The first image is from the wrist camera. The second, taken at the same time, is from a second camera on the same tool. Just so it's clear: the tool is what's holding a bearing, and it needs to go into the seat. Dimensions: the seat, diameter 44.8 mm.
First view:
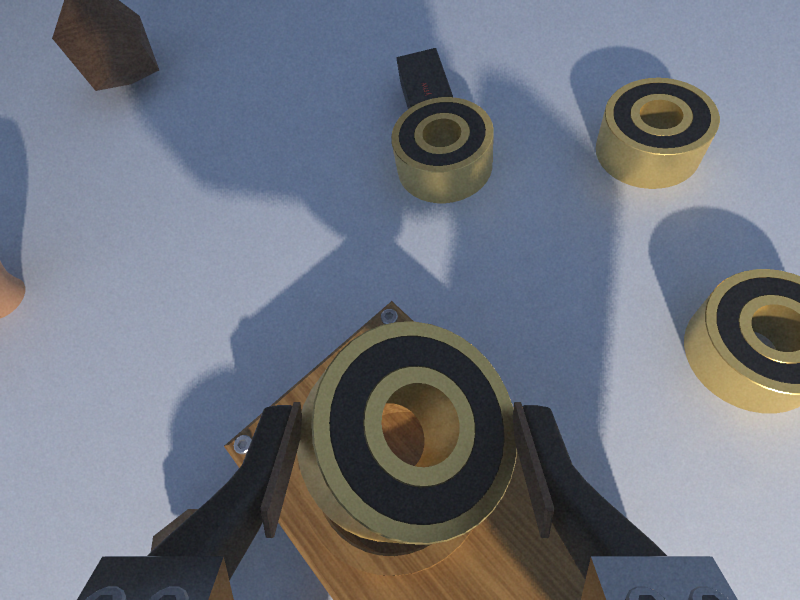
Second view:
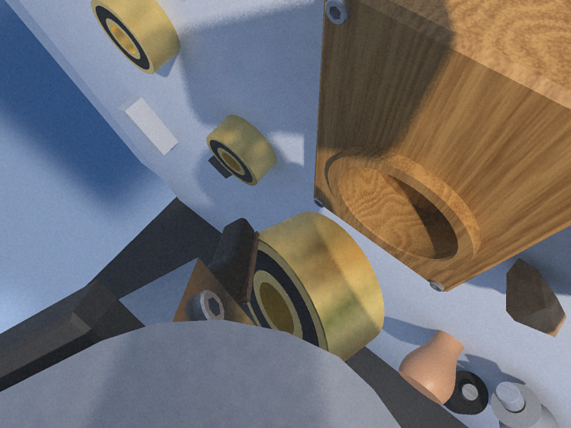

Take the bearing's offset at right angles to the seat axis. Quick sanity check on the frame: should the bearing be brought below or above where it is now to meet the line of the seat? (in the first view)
Below
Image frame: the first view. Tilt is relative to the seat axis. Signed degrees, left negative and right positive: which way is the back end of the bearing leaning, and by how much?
+26°
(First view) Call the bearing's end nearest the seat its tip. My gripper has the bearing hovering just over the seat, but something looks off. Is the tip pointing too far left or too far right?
Too far left.
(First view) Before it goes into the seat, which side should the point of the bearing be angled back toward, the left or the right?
It should be angled back toward the right.
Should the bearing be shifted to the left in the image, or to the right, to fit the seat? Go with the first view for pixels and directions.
It should be shifted to the left.
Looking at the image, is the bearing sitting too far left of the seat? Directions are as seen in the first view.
No
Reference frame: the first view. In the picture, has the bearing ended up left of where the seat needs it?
No
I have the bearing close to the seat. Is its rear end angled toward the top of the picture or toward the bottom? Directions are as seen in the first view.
Bottom
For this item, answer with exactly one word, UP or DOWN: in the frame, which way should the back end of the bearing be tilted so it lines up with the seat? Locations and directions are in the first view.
UP
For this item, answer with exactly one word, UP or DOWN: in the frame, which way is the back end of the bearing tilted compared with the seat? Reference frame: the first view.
DOWN
